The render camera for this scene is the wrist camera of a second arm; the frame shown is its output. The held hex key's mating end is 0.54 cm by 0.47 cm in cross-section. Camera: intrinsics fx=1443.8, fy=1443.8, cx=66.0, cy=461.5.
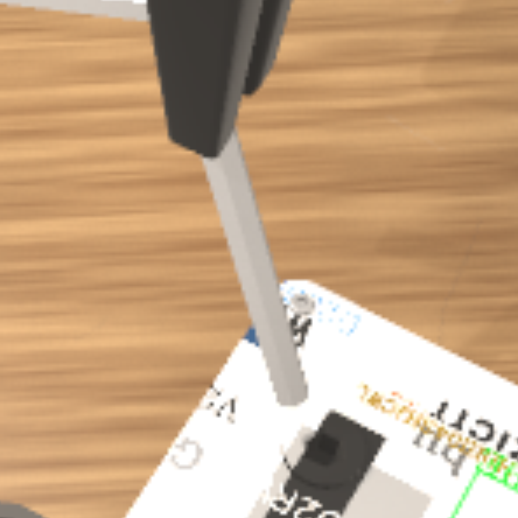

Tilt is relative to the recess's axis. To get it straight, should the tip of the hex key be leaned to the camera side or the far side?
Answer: Lean it 6° to the far side.

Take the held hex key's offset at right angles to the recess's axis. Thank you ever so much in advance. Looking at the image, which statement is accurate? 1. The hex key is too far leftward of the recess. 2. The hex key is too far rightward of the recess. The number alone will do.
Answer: 1

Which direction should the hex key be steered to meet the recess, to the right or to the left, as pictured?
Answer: It should be steered to the right.

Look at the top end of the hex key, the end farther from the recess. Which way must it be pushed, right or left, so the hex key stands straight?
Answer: Right
